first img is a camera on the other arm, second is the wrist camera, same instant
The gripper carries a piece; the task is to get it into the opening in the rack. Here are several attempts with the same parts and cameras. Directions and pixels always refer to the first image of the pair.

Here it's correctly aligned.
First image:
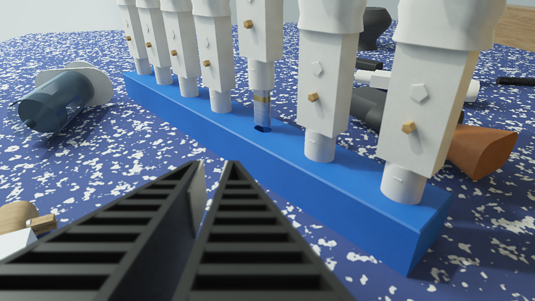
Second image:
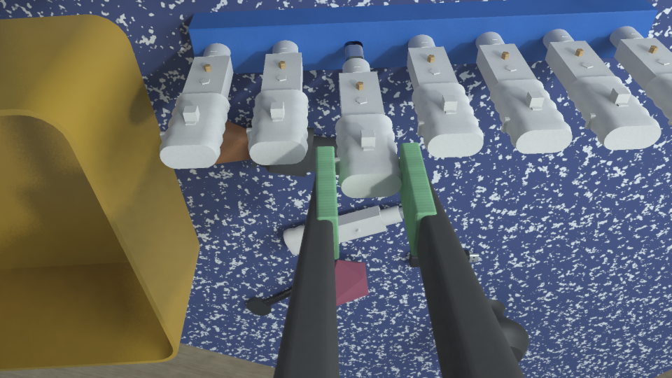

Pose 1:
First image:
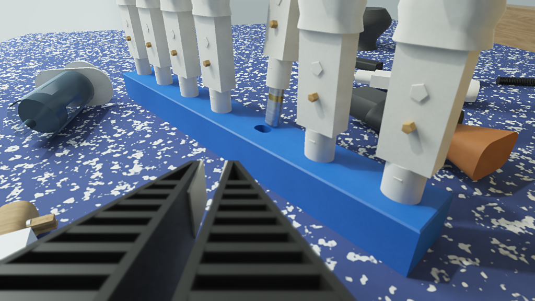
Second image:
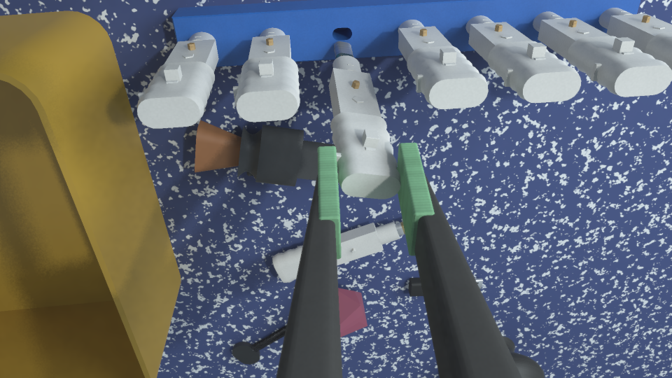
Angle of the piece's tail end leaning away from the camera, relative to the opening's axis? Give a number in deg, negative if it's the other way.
8

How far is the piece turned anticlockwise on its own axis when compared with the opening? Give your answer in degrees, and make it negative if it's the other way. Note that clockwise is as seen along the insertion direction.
-14

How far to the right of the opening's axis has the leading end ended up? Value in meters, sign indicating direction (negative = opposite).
0.004
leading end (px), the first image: (272, 123)
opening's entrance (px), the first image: (262, 128)
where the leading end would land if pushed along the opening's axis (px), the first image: (272, 125)
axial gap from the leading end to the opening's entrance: 0.001 m

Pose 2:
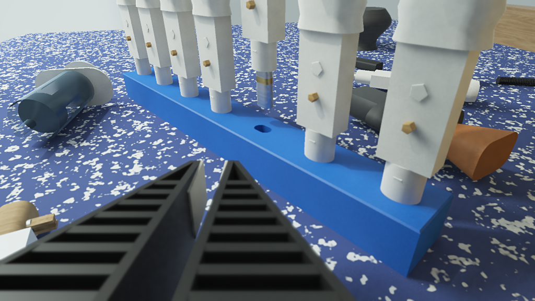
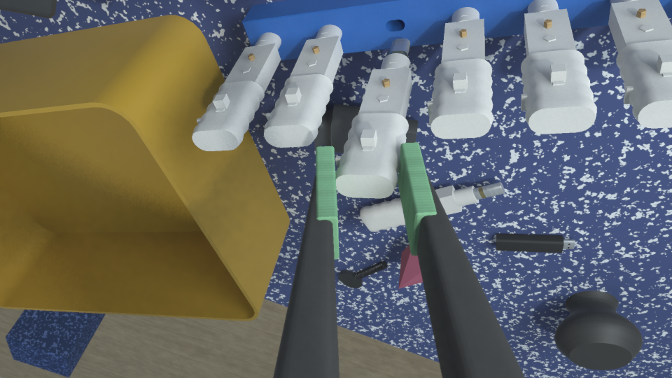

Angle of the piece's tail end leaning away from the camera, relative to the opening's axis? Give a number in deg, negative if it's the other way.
-2

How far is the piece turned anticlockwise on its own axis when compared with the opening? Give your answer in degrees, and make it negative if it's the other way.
-3

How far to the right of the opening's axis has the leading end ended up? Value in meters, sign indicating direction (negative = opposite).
0.001
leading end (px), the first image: (265, 105)
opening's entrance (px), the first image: (262, 128)
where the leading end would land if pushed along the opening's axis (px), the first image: (265, 123)
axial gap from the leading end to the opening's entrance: 0.008 m

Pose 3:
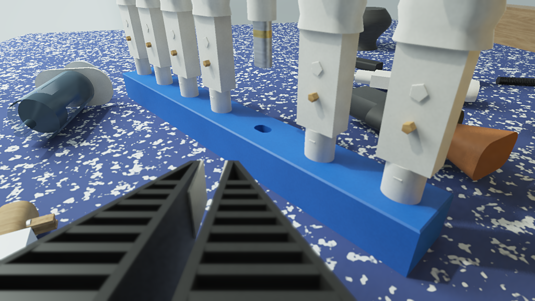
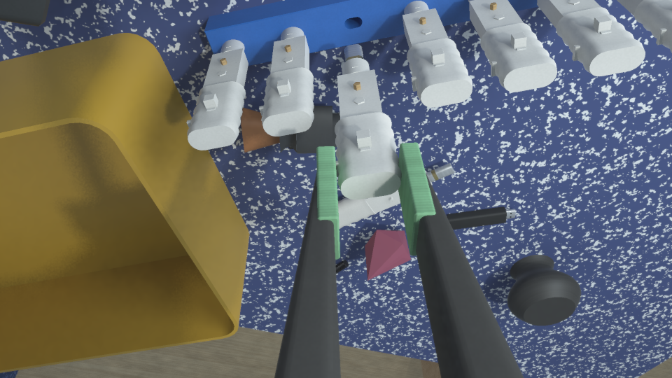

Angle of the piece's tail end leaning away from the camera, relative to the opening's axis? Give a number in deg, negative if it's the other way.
0

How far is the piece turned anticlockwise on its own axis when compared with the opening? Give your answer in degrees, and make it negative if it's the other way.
-2

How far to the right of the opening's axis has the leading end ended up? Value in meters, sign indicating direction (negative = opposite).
0.001
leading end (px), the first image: (263, 66)
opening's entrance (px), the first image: (262, 128)
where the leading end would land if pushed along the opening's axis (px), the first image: (264, 130)
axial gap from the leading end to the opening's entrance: 0.027 m
